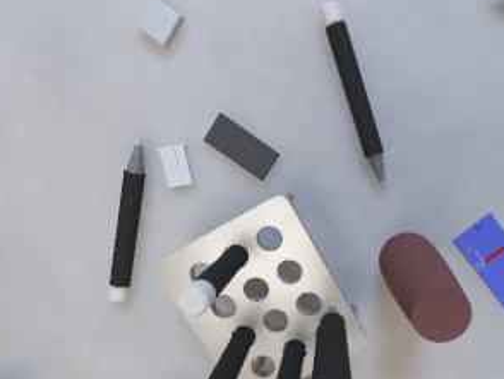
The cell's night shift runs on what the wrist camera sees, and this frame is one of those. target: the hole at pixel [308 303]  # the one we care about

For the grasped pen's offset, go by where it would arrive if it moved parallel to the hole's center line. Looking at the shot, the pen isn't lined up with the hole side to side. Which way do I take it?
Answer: Left

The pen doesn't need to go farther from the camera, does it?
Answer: Yes, it does.

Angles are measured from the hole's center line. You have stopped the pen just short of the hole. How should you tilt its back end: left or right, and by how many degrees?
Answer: Left, 2.0°

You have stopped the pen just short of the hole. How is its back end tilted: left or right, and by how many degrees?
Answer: Right, 2.0°

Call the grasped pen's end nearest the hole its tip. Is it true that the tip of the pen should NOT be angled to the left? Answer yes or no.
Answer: yes
